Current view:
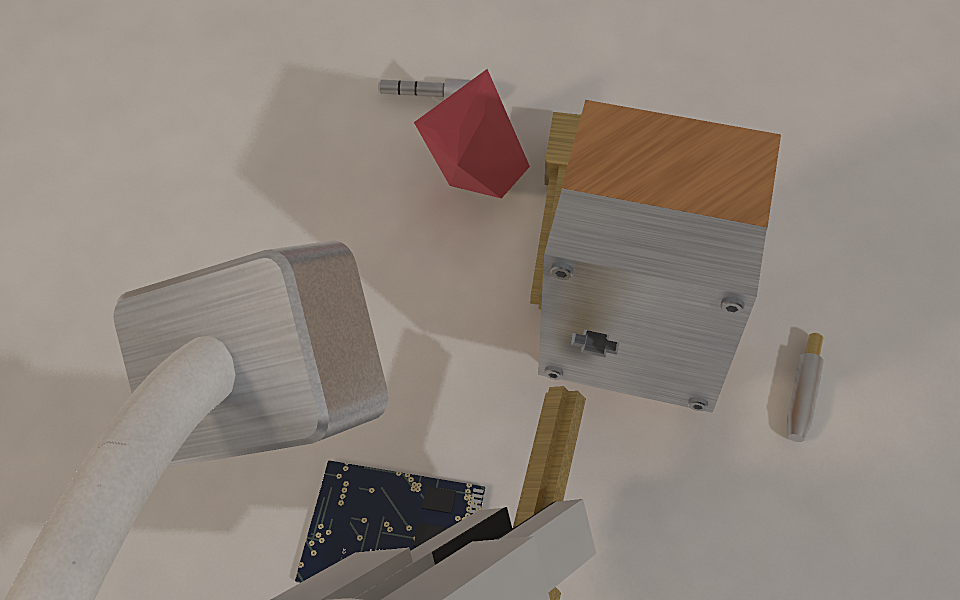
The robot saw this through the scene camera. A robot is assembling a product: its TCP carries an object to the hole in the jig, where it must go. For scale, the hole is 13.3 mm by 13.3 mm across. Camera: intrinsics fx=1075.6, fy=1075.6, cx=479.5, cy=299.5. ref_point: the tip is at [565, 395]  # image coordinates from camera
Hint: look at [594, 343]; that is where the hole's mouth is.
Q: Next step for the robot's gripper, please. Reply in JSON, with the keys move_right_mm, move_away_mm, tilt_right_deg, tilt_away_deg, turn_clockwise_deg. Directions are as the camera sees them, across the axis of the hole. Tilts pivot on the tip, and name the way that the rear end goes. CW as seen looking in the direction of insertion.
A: {"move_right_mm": 5.3, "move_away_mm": -22.7, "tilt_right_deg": 0, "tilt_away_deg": 0, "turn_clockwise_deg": 32}

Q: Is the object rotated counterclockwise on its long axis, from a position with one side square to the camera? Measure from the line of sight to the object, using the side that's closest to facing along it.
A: yes

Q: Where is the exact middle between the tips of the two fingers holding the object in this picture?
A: [536, 530]

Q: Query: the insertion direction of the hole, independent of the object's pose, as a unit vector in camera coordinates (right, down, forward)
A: [0.25, -0.83, 0.50]

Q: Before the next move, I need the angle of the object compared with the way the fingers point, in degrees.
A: 48.6°

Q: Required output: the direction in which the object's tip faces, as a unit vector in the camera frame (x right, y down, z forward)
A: [0.24, -0.83, 0.50]

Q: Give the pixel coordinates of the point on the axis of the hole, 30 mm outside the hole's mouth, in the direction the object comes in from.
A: [575, 429]

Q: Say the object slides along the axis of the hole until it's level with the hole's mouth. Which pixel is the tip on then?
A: [571, 372]
